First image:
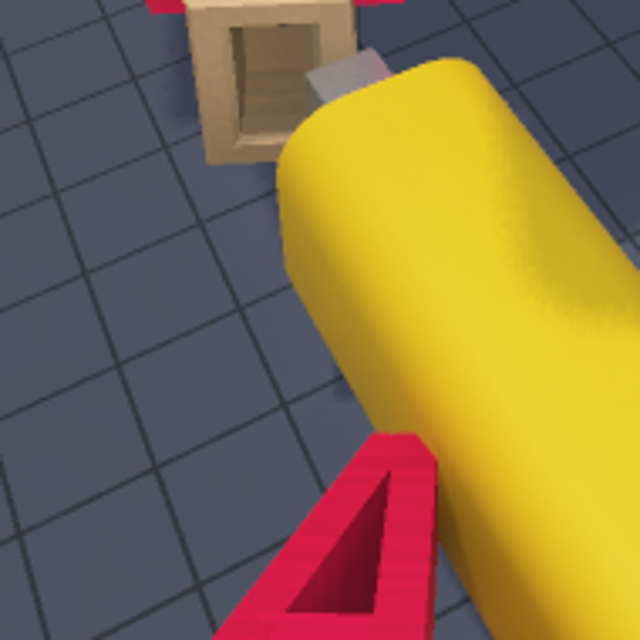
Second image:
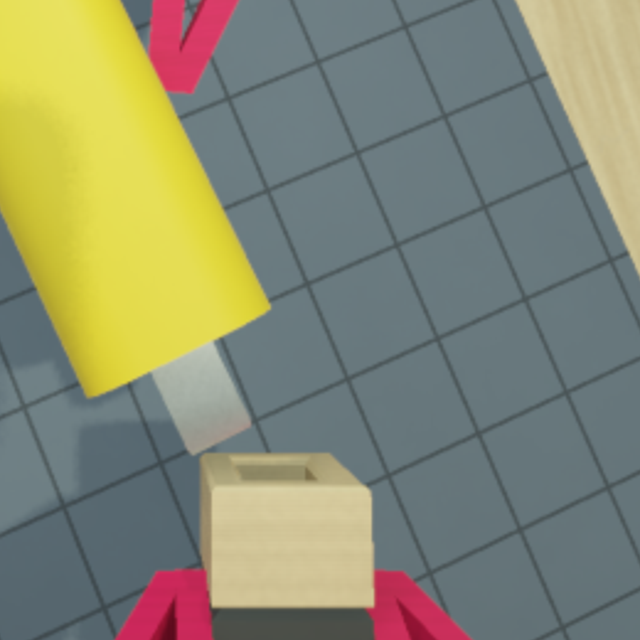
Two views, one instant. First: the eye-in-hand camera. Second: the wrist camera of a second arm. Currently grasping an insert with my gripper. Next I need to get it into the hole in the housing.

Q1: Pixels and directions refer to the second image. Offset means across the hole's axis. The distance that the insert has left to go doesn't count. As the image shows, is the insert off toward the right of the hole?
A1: No

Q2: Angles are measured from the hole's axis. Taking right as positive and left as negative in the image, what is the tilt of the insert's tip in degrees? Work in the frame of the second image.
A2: 26°

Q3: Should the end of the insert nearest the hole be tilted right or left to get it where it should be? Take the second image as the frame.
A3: left

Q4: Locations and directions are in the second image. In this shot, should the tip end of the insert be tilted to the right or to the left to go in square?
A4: It should be tilted to the left.
